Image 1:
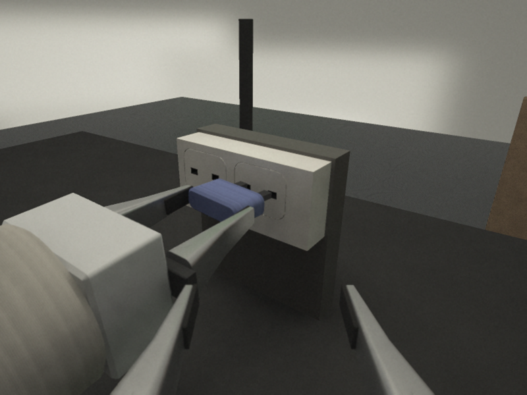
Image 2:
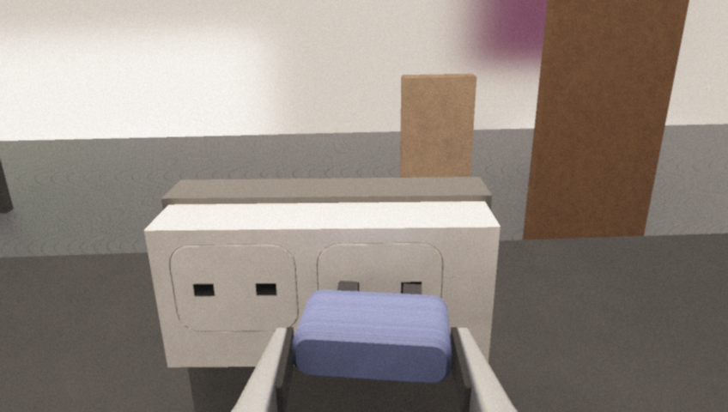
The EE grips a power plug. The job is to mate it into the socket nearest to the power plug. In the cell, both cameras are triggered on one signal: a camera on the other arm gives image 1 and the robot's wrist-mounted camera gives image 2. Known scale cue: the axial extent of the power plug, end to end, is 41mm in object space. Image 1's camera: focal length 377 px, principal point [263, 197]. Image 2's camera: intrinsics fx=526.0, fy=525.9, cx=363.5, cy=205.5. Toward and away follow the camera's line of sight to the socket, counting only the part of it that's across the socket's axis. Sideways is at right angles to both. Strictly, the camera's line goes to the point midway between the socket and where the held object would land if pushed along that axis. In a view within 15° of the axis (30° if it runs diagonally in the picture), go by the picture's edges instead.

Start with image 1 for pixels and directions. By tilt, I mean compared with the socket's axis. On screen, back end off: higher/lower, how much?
Higher, 3°

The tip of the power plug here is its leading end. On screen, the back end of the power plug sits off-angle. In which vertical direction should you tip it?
Down

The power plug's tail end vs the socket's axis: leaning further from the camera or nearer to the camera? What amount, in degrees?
Further, 4°

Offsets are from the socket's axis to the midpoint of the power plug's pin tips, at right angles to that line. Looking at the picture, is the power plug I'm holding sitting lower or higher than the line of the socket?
higher

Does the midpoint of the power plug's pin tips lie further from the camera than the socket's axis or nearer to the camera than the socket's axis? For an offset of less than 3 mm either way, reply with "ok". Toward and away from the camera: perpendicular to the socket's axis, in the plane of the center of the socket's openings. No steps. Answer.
ok
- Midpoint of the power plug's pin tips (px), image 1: [256, 189]
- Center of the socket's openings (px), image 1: [258, 190]
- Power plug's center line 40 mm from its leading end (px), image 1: [211, 207]
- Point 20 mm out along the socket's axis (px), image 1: [240, 200]
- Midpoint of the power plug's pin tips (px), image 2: [380, 287]
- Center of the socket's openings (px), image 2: [379, 288]
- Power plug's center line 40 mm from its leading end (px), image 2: [370, 359]
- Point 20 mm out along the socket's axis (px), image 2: [381, 320]
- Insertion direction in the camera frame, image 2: [0.00, -0.35, 0.94]
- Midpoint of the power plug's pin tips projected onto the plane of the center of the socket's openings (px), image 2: [380, 282]
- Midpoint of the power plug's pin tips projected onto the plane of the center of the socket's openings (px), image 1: [259, 187]
